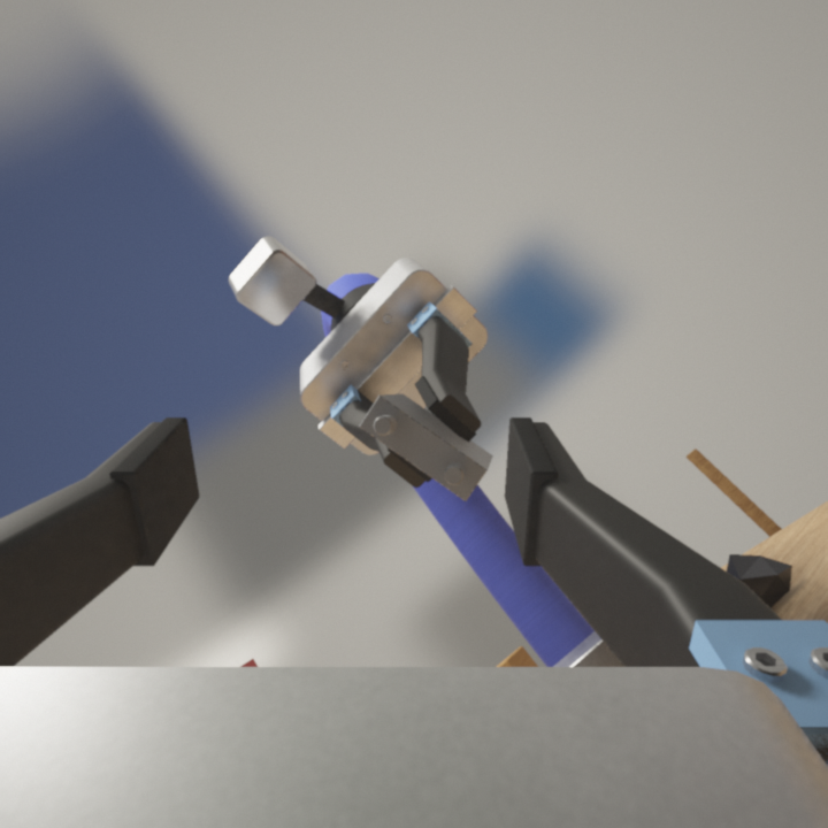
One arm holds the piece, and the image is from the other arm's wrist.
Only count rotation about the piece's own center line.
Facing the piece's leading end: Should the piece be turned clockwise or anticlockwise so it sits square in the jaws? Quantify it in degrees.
clockwise, 11 degrees

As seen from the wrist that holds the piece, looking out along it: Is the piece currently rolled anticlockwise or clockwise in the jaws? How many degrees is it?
clockwise, 11 degrees

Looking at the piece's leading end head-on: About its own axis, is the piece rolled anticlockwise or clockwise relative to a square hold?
anticlockwise

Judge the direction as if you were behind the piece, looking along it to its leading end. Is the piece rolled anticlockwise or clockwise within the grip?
clockwise

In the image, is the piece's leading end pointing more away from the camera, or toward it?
toward
